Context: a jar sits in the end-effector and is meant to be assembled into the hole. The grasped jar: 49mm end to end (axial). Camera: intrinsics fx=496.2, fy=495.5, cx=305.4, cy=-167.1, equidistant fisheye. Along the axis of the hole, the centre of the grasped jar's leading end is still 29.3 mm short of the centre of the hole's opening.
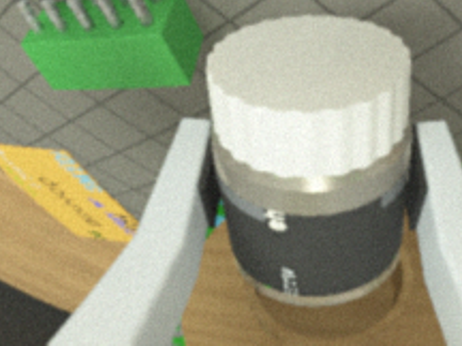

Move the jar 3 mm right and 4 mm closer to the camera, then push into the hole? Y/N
No. That move goes the wrong way. Tilt the jar's back end 3.5° right and 17.3° closer to the camera, pivoting on its leading end. Shift the jar 3 mm right and 4 mm farther from the camera. Then slide it straight in.
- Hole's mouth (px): (328, 274)
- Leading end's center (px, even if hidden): (316, 247)
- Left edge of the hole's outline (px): (253, 268)
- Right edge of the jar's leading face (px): (390, 247)
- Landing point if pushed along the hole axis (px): (315, 285)
